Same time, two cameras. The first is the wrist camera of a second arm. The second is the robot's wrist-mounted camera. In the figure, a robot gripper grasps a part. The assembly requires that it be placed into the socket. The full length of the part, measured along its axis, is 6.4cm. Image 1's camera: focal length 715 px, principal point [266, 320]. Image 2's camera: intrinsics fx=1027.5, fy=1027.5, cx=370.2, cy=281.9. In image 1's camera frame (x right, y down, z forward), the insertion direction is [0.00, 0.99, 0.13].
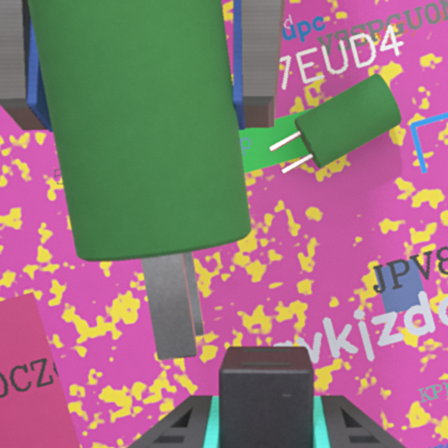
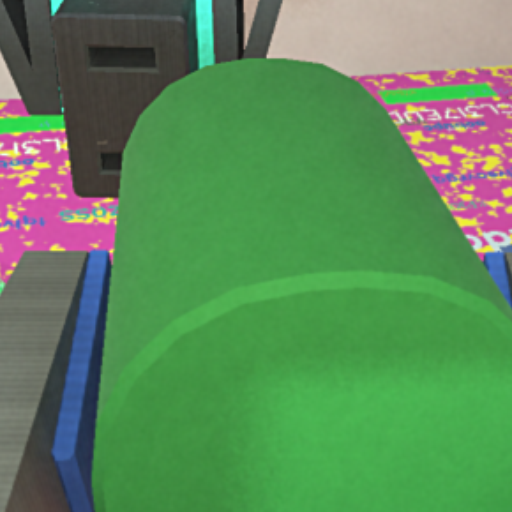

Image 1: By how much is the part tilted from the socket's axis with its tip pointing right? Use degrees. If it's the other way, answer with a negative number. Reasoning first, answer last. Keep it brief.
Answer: Tip at [182, 347]
50 mm back along its center line: [132, 32]
If it were straight, that would be at [178, 36]
The difference has a component of 43.3 px left
At about 6.49 px/mm, that's 43.3 / 6.49 = 6.7 mm
Its back end leans asin(6.7 / 50) = 8° that way, so its tip points right
=> 8
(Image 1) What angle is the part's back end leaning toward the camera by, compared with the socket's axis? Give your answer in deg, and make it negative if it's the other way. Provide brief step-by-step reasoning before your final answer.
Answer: If it were straight, the part would be seen about 80° from end-on
It's seen about 75° from end-on
Its back end leans 80 - 75 = 5° toward the camera, so its tip points away from the camera
=> 5
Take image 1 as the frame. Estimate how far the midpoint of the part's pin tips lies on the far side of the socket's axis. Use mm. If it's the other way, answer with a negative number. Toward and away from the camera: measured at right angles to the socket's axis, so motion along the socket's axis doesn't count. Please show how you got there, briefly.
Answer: Image 1: tip at [182, 347], socket at [266, 356]
Image 2: tip at [252, 137], socket at [127, 112]
Let g be the gap along the axis, d the offset away from image 1's camera, and s the offset to the right in image 1
s ≈ -13.9 mm
In image 1 it looks 1.6 mm out along the axis: 0.98 g + 0.18 d + 0.01 s = 1.6
In image 2 it looks -2.6 mm out along the axis: 0.43 g + 0.8 d + 0.41 s = -2.6
Solving: g = 1.2 mm, d = 3.2 mm
=> 3.2
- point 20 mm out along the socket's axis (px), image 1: [267, 234]
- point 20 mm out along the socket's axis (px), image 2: [95, 196]
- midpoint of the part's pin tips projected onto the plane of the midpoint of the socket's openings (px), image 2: [253, 132]
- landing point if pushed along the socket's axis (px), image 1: [183, 354]
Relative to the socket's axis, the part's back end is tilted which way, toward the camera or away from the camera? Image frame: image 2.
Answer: toward
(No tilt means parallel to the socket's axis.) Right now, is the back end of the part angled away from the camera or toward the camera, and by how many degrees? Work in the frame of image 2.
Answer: Toward the camera, 8 degrees
